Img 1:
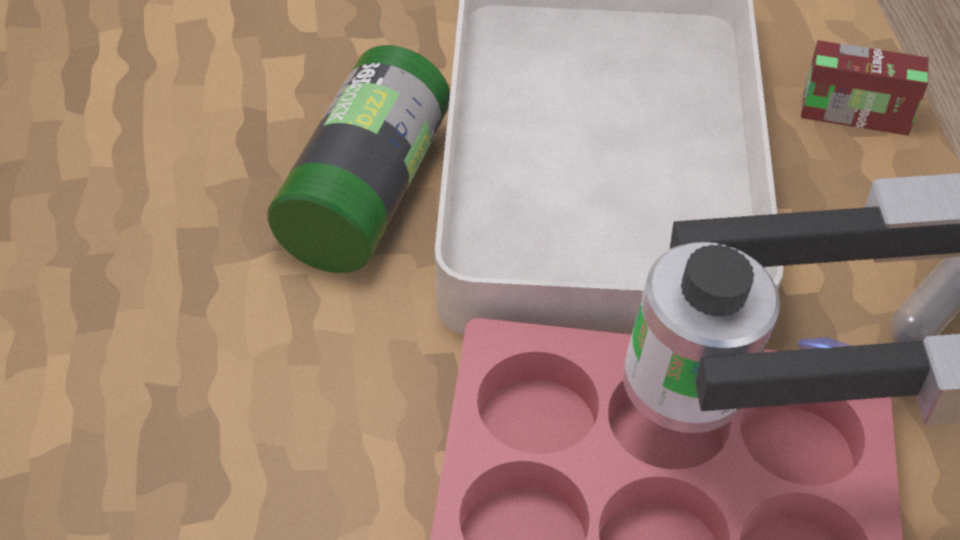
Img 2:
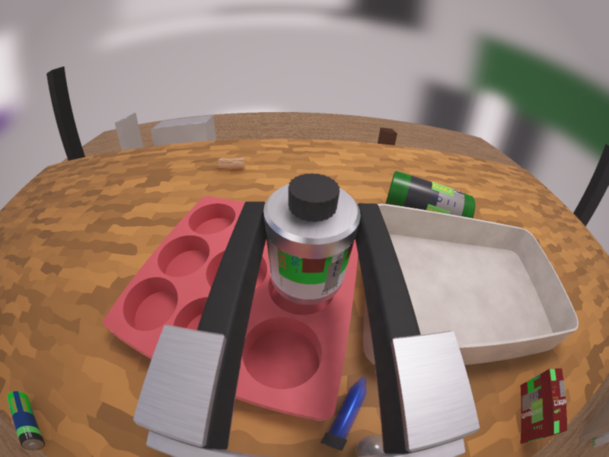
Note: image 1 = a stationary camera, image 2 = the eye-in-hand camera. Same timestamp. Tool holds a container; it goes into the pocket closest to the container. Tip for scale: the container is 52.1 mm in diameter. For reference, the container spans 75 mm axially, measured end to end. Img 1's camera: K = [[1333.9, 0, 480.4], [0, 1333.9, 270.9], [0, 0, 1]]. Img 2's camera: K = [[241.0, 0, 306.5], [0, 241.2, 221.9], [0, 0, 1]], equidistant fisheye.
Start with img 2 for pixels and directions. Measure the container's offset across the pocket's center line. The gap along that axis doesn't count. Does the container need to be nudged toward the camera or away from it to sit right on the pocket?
Away from it
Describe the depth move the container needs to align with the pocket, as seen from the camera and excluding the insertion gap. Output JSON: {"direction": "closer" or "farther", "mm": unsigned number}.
{"direction": "farther", "mm": 3.9}
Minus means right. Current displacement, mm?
-3.3 mm
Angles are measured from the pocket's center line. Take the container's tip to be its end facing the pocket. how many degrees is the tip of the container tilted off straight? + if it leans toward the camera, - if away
-3°
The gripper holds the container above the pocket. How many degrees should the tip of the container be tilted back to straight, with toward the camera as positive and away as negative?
+3°
